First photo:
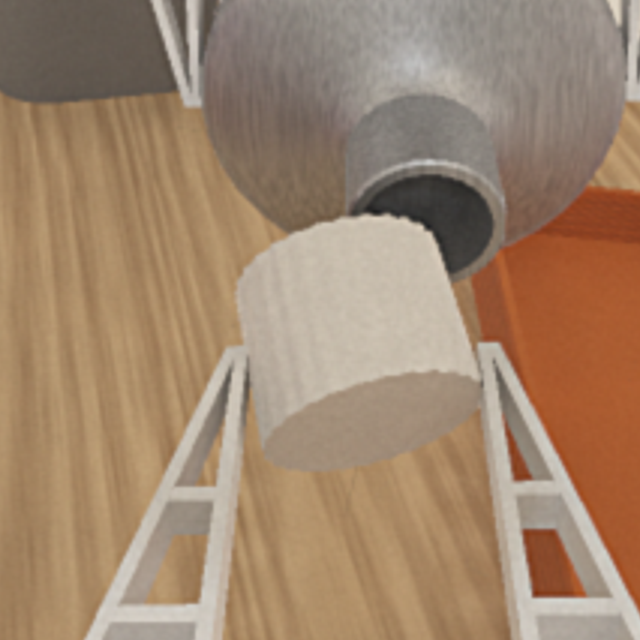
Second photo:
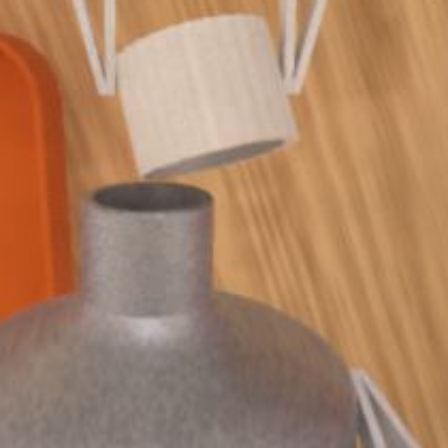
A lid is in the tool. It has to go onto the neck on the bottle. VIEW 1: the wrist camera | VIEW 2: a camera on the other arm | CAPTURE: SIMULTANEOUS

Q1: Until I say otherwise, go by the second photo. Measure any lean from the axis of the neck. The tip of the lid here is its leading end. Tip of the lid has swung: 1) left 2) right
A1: 2
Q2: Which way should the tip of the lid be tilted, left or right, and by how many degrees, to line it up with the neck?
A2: Left, 14 degrees
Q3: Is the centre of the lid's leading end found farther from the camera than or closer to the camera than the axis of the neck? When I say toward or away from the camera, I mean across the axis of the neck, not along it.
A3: Farther
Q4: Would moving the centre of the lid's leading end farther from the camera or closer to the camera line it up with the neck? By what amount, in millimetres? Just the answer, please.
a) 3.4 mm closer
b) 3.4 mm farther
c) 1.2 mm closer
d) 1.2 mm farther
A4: a
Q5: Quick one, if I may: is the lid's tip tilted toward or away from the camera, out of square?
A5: Toward
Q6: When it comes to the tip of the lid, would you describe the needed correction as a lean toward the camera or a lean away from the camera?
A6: Away
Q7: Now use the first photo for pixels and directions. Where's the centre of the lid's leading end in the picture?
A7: (337, 273)
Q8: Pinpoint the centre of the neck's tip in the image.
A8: (426, 228)
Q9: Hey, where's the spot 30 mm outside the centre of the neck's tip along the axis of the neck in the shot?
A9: (444, 403)
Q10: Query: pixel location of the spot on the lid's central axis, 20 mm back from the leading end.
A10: (374, 417)
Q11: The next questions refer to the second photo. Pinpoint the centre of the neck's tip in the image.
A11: (147, 196)
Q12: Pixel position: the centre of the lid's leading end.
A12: (219, 159)
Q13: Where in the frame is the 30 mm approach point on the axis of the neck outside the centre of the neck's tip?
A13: (145, 17)
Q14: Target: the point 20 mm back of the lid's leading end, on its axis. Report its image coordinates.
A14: (190, 50)
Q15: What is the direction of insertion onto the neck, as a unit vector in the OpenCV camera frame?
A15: [0.01, 0.98, 0.19]
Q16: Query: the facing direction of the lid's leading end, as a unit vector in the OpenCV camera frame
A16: [0.24, 0.96, -0.15]
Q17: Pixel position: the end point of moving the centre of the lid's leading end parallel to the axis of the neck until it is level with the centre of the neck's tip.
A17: (218, 191)
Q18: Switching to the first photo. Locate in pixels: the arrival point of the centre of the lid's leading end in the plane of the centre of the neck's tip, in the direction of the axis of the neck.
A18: (338, 244)
